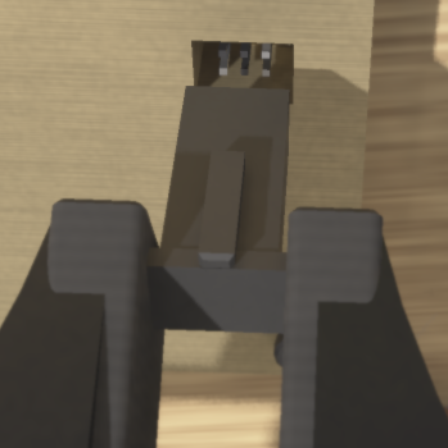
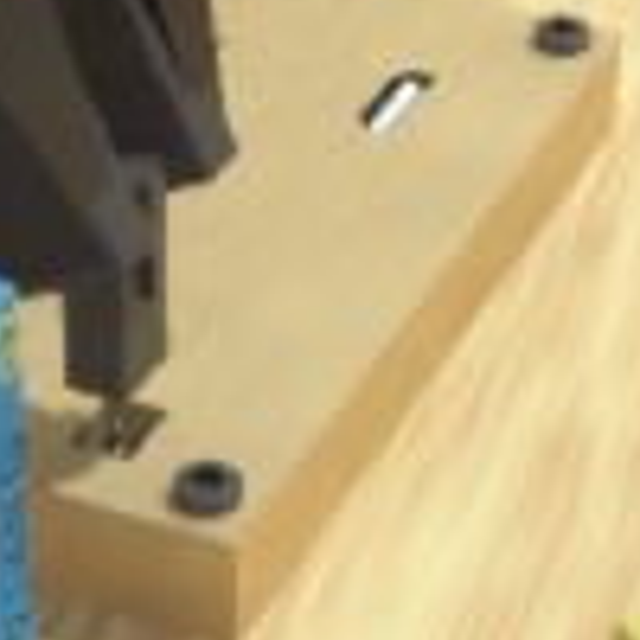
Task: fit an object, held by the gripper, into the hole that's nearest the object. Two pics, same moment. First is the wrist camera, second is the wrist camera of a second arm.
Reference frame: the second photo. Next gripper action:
It's lined up and straight, so push it straight in.
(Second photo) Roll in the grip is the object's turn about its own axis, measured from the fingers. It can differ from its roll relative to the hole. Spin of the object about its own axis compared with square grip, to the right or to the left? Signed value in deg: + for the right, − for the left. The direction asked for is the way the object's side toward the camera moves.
0
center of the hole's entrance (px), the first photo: (243, 73)
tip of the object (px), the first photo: (238, 115)
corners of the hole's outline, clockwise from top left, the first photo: (191, 40), (293, 43), (293, 104), (194, 101)
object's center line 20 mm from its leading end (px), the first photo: (221, 273)
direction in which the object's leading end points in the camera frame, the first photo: [0.02, -0.74, 0.67]
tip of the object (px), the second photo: (117, 374)
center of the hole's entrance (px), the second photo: (119, 427)
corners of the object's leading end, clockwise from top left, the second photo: (108, 341), (168, 358), (126, 408), (65, 391)
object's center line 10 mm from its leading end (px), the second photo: (114, 287)
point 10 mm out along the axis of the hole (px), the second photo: (116, 342)
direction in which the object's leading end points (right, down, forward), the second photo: [0.04, 0.79, 0.62]
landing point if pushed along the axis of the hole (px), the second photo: (119, 427)
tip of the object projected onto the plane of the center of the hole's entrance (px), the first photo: (243, 73)
